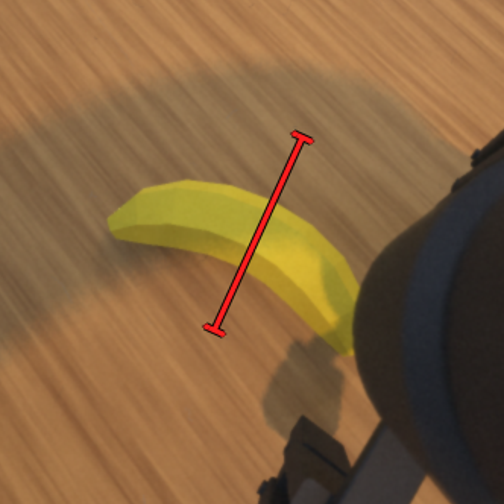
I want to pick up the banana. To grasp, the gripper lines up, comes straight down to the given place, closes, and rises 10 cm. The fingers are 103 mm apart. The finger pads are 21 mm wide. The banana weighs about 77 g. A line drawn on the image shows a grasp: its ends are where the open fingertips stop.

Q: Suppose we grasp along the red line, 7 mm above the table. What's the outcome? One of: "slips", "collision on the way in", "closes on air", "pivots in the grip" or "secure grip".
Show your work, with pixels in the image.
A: Open fingertips: [214, 330] and [302, 137]
Way in: clear.
The fingers overlap it by 23 mm from their tips.
Width at the pads: 35 mm
Once gripped, the pads press on it head-on.
Weight: about 77 g
Center of mass: [249, 245], 6 mm horizontally from the middle of where it's gripped
The pads can hold that.
Answer: secure grip
